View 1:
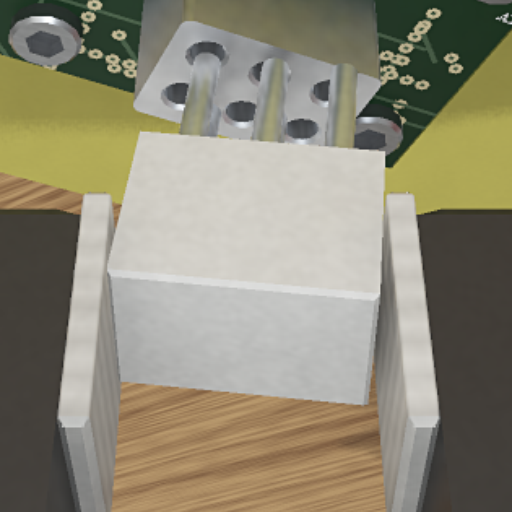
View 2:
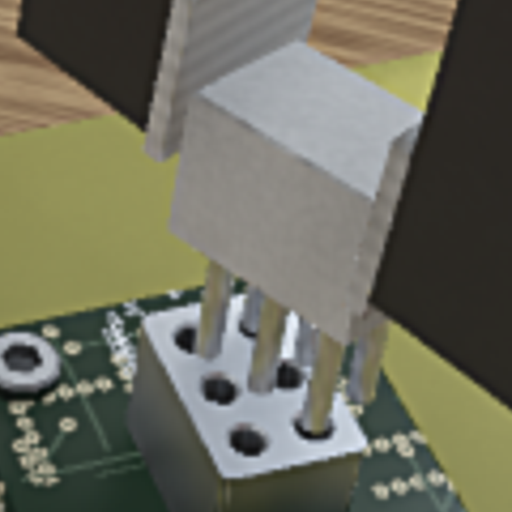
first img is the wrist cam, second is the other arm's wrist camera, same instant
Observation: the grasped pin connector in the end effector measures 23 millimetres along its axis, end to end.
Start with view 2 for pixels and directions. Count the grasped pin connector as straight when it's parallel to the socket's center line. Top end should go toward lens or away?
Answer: toward
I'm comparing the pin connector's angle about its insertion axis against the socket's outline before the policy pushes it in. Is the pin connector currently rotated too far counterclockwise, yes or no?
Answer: Yes.
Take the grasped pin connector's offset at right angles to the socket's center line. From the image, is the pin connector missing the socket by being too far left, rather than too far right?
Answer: No
